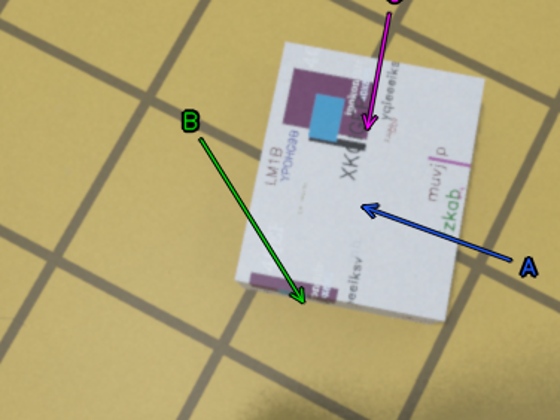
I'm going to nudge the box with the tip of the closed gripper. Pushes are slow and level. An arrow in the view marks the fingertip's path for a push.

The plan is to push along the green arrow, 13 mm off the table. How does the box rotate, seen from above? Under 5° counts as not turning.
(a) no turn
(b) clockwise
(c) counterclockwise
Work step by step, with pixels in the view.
The push goes from (200, 139) to (302, 301).
In the view, it goes mostly down.
The center of mass is at (359, 187).
The push's line passes left of the center of mass.
Pushing down, left of the center of mass, turns it counterclockwise.
Answer: c
